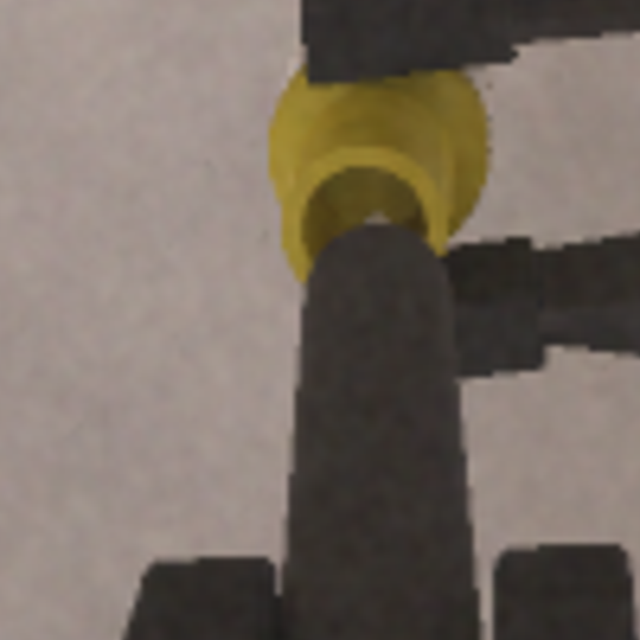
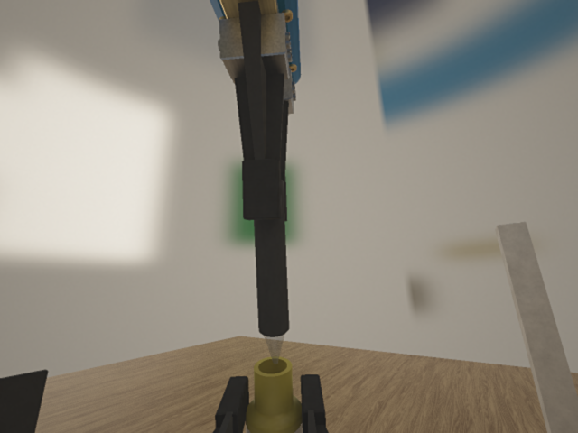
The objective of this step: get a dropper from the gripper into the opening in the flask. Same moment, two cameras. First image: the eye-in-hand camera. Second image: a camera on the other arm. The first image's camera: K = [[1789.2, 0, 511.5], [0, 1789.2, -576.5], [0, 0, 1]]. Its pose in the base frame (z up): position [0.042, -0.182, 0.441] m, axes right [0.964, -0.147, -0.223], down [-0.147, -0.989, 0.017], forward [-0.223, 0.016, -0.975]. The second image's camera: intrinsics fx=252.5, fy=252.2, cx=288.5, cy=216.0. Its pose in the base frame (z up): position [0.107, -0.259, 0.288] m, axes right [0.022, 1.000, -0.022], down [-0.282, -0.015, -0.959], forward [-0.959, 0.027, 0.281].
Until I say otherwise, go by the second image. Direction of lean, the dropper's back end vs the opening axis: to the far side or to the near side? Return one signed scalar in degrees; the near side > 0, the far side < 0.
5
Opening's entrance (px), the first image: (364, 228)
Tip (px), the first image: (376, 223)
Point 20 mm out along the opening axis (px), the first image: (346, 319)
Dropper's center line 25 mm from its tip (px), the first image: (377, 339)
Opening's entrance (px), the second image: (272, 365)
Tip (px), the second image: (275, 362)
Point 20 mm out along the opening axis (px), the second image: (271, 323)
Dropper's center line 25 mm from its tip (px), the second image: (273, 311)
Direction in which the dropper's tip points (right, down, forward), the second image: [0.04, 1.00, 0.02]
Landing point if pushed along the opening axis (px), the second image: (275, 367)
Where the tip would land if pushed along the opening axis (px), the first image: (377, 214)

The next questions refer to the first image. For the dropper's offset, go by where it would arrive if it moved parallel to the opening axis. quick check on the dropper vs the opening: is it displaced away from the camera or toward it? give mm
toward the camera, 1.9 mm
